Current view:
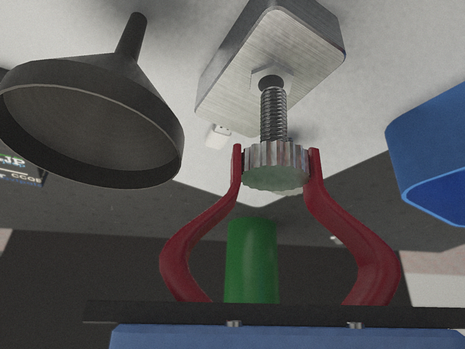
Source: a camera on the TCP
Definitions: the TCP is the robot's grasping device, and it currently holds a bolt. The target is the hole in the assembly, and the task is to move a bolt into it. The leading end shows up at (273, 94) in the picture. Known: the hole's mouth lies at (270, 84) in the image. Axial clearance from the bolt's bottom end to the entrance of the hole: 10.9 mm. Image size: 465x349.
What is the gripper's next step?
Tilt the bolt's rear end 7° towards the camera, pivoting on its leading end. Shift the bolt 1.0 mm left and 4.4 mm away from the camera. Then guide it straight in.
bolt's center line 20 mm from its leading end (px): (273, 131)
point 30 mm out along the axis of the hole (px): (272, 133)
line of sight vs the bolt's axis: 51°
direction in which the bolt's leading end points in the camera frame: [0.05, -0.92, 0.39]
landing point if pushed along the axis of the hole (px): (272, 77)
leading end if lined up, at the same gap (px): (271, 101)
